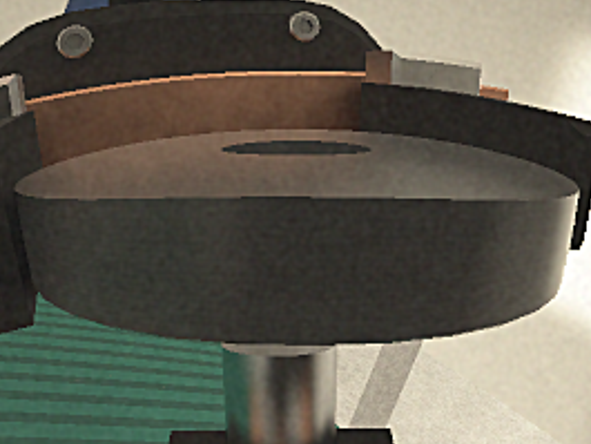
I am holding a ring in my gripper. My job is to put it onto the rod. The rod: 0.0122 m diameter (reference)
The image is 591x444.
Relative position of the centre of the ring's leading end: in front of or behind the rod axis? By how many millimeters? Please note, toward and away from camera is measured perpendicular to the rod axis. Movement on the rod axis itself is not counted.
In front, 5.2 mm

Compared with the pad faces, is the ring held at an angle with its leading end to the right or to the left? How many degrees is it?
Left, 0.8°

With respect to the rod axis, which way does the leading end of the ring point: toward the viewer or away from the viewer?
Away
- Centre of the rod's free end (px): [279, 341]
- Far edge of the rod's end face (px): [280, 330]
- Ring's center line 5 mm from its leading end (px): [296, 178]
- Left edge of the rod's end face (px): [221, 342]
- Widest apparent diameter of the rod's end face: 116 px
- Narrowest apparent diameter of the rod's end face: 26 px

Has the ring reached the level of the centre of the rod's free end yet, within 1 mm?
No
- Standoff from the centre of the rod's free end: 11.7 mm
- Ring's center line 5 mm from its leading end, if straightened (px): [296, 177]
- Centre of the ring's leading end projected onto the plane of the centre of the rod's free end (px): [298, 353]
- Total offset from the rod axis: 5.6 mm
